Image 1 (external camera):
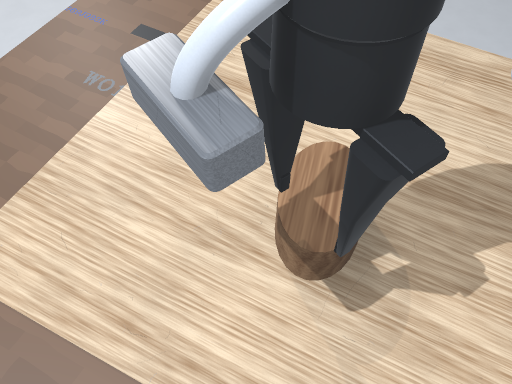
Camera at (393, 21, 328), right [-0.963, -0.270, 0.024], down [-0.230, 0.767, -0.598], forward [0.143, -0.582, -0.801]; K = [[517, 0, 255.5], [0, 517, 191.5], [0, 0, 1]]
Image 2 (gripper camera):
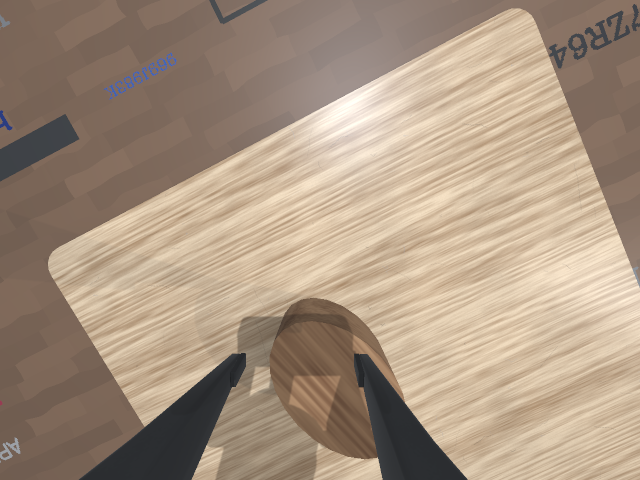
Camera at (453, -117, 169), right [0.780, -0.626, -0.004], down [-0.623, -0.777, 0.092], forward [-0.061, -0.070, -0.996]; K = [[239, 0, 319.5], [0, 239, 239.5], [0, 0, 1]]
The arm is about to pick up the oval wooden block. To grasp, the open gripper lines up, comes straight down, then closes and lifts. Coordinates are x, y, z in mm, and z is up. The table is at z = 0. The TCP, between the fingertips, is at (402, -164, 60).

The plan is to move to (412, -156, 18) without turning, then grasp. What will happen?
It slips out as the fingers close.

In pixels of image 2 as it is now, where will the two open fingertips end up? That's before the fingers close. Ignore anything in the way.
(269, 304) and (349, 304)

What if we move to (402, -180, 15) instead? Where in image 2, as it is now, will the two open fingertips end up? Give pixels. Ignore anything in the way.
(282, 337) and (359, 338)

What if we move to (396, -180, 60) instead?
(258, 390) and (364, 391)

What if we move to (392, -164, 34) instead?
(246, 344) and (333, 344)

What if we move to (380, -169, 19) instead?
(245, 349) and (324, 349)

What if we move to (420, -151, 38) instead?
(268, 301) and (360, 301)

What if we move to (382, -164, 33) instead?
(234, 352) and (320, 353)

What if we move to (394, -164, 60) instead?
(233, 369) and (340, 369)
